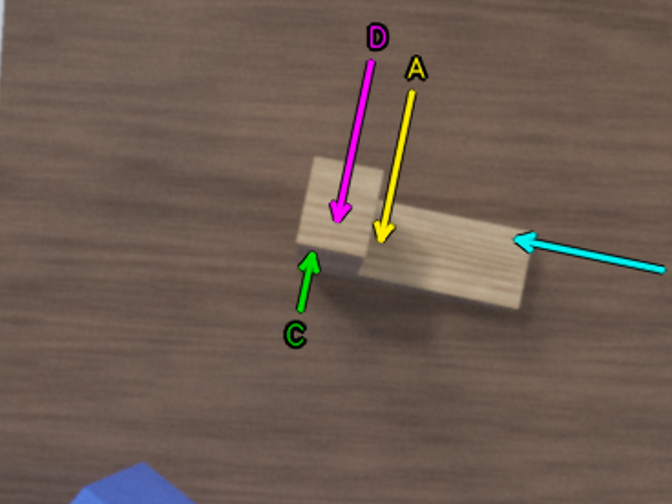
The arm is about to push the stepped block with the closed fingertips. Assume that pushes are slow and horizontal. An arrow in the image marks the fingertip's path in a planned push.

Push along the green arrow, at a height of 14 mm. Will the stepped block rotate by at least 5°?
Yes
